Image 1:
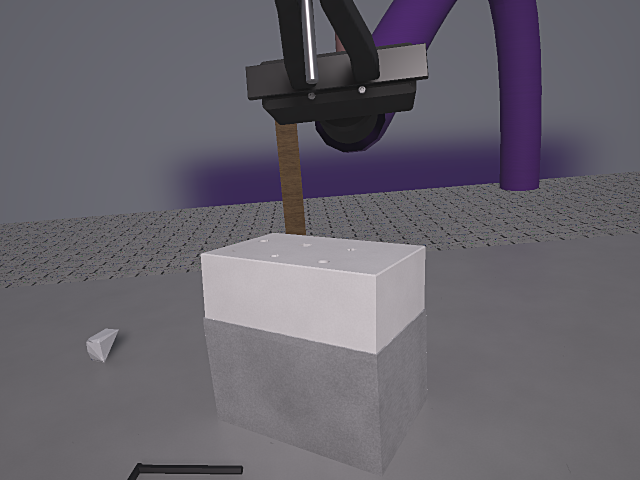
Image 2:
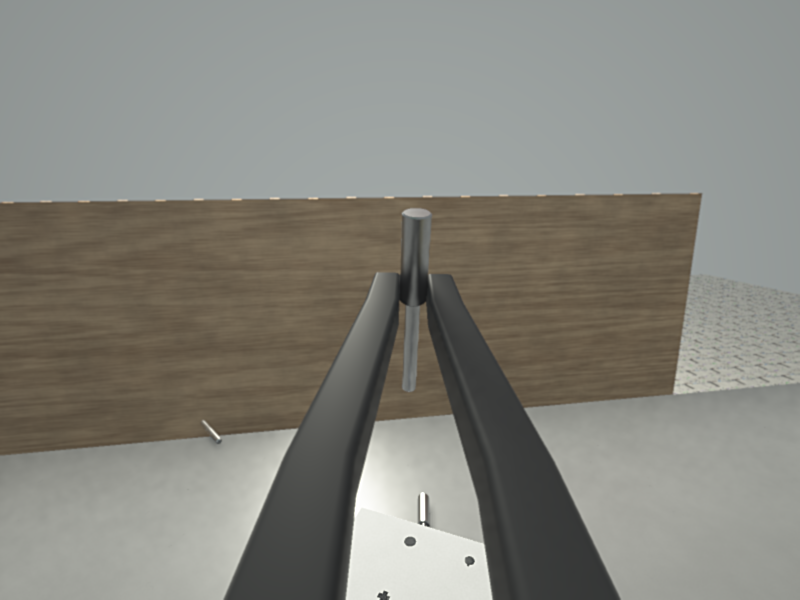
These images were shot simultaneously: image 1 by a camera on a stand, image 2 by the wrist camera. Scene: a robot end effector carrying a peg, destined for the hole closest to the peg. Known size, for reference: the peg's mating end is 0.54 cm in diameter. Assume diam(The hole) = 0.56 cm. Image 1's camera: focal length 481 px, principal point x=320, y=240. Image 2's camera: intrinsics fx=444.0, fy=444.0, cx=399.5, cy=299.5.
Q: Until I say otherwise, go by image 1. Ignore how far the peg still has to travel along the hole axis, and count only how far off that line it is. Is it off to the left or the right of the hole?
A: left
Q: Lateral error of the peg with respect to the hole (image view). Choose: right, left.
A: Left
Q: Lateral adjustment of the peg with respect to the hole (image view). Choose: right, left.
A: Right
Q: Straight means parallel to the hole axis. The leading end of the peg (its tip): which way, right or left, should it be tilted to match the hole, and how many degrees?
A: Left, 3°
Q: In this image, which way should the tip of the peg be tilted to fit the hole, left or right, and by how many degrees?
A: Left, 3 degrees
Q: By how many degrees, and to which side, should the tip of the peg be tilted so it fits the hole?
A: 3° to the left
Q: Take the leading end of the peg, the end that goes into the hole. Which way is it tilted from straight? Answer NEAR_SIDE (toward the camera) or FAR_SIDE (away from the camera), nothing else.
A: NEAR_SIDE
